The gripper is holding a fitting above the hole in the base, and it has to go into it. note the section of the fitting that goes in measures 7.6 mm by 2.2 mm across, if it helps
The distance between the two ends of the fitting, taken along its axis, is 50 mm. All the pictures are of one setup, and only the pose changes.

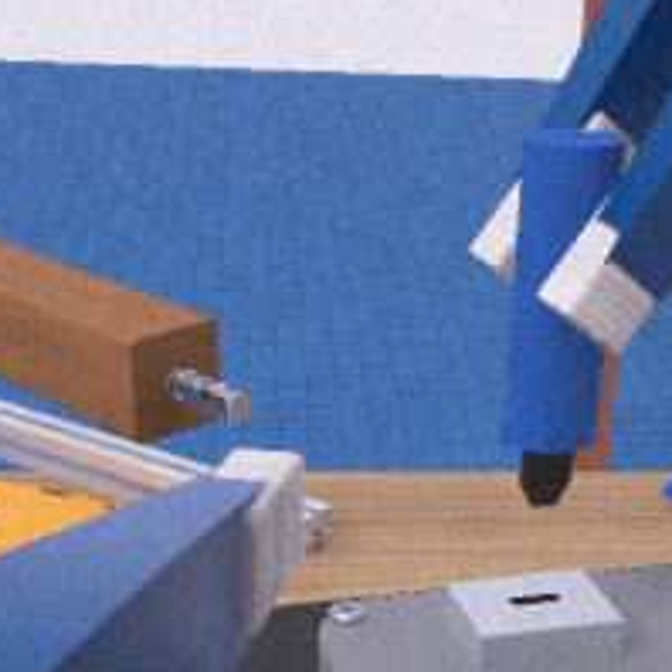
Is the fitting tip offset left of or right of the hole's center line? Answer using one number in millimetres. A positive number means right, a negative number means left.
0.0

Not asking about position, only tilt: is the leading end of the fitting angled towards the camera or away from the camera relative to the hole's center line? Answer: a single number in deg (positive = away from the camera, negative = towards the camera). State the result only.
0

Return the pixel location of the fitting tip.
[543, 504]

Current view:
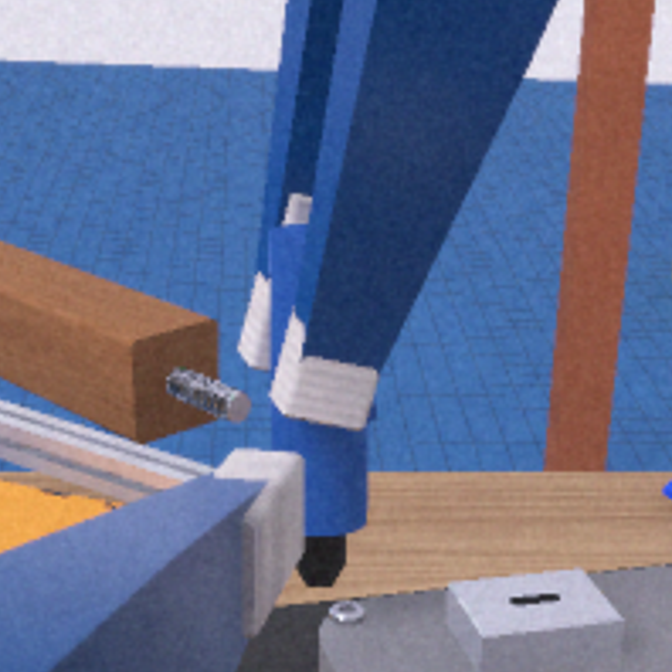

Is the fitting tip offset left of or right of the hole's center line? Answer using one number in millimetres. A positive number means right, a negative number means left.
-31.1

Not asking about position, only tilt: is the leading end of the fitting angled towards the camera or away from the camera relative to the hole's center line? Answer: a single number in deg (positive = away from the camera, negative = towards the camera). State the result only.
-1

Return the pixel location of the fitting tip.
[319, 584]

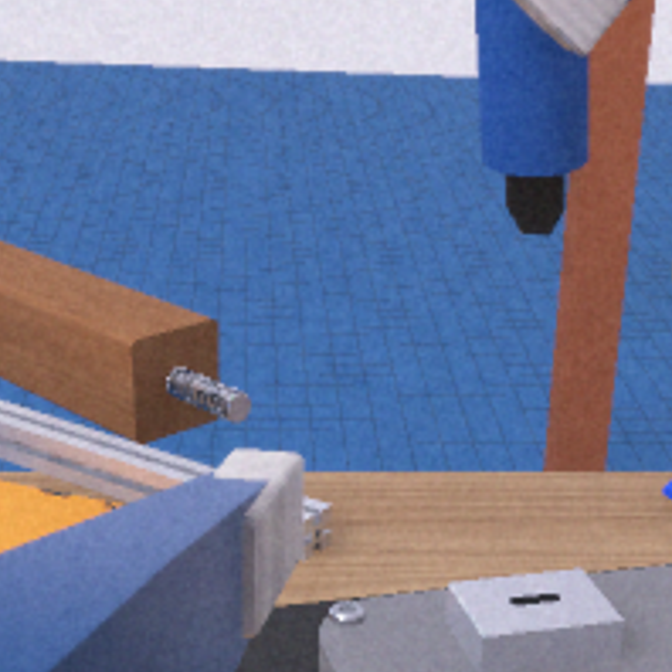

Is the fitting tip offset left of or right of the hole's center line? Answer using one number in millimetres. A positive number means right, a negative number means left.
-3.9

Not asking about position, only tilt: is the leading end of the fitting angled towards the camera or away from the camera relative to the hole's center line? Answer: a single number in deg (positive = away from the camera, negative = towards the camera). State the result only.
13

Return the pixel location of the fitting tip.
[536, 232]

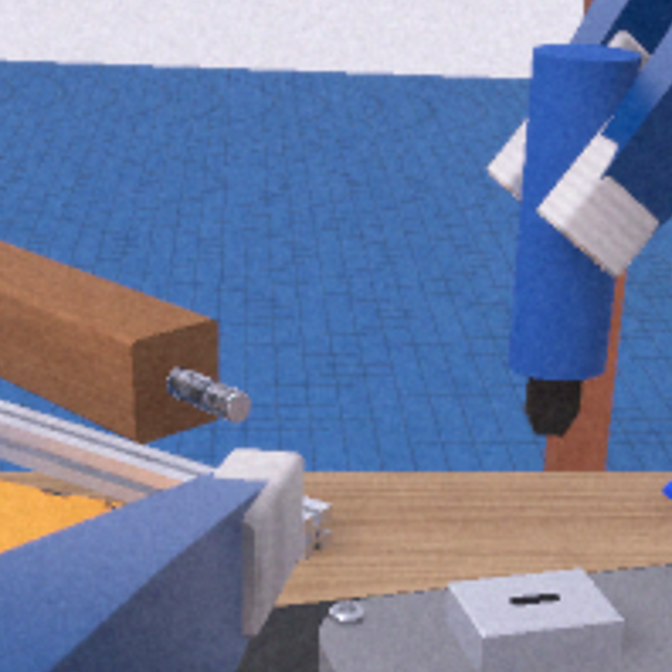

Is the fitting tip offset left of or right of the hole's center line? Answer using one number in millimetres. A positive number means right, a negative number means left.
0.1

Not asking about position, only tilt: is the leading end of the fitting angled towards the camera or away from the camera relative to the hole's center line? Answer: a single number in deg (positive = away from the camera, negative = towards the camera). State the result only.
2

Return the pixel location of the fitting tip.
[549, 435]

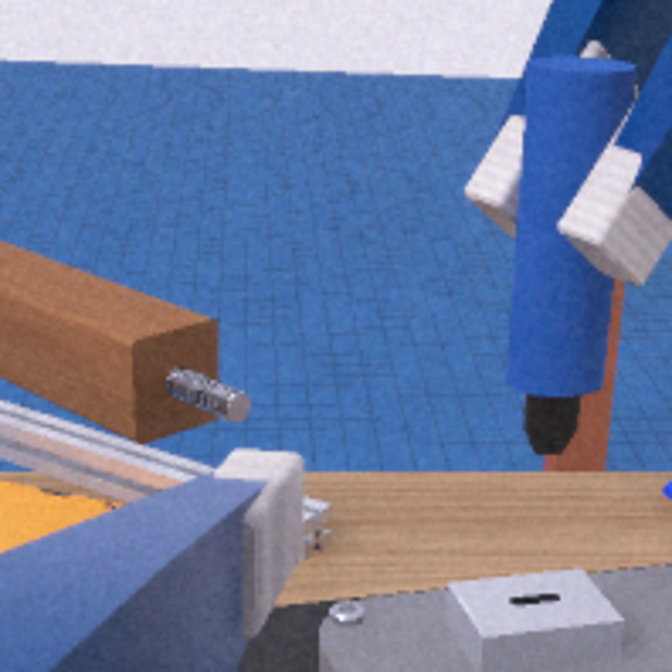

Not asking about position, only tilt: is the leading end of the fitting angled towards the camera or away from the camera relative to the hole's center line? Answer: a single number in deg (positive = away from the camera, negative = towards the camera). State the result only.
0

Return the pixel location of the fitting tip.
[548, 452]

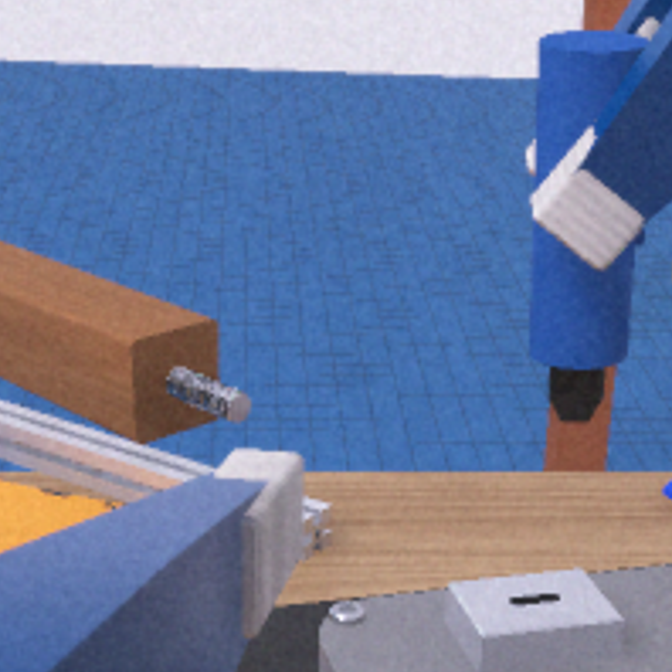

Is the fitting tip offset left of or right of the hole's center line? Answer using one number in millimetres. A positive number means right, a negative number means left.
3.3

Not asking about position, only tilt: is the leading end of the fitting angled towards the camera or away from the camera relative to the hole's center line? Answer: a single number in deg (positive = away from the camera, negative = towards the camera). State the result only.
5

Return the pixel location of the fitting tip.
[574, 420]

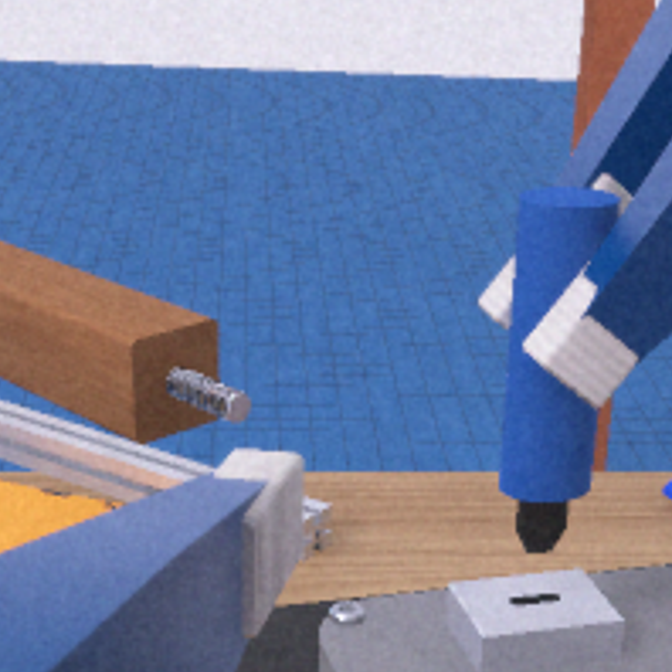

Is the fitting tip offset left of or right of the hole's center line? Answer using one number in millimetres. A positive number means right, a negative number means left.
0.0

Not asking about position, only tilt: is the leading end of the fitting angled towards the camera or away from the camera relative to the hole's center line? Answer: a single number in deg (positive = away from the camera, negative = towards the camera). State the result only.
0

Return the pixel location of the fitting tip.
[539, 551]

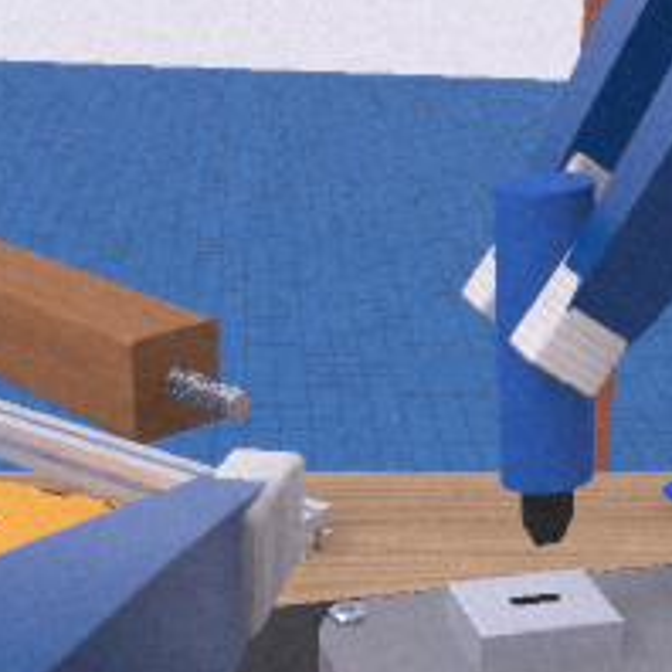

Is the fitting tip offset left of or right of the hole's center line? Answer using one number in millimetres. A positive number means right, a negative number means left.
1.2

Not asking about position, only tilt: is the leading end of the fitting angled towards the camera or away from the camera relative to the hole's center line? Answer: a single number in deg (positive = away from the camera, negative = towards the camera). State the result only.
1

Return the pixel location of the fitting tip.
[548, 542]
